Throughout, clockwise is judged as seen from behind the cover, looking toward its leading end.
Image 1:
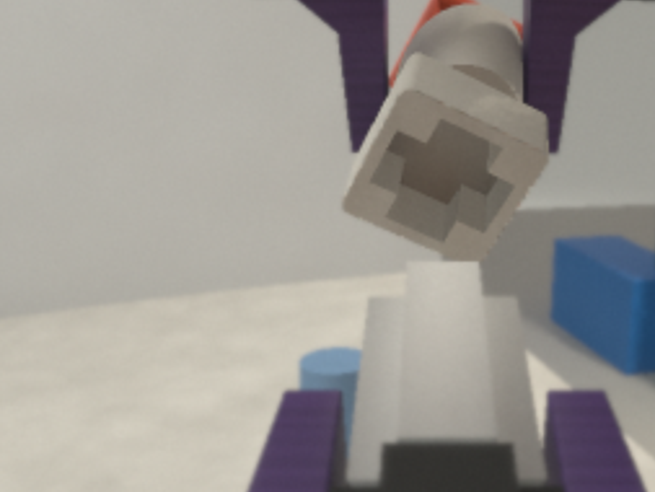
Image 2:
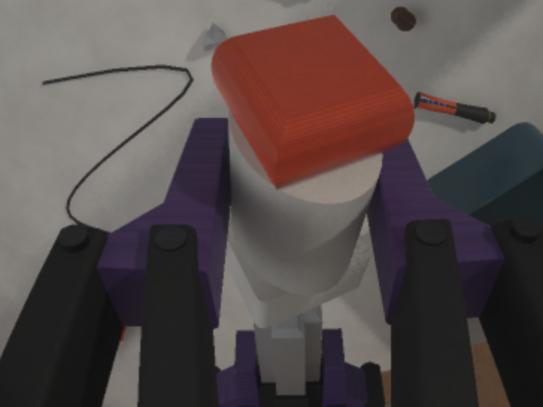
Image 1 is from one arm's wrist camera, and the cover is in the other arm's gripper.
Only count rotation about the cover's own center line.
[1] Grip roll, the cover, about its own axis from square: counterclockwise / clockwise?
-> counterclockwise
